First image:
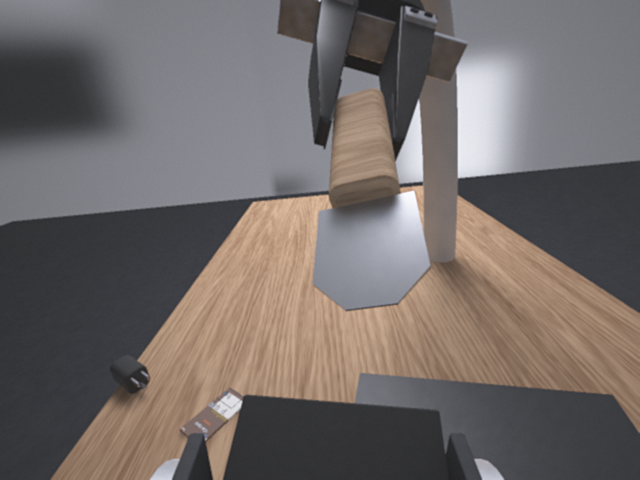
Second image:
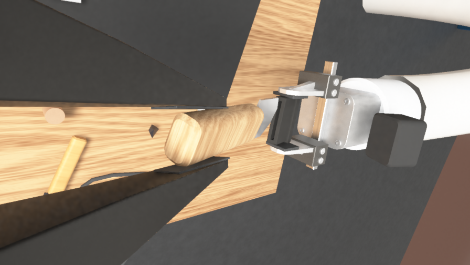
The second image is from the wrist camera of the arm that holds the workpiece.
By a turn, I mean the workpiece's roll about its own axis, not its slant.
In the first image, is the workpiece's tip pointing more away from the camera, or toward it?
toward

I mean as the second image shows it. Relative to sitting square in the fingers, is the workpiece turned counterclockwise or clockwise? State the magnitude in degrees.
30° clockwise

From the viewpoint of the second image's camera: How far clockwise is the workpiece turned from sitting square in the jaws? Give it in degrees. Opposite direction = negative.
30
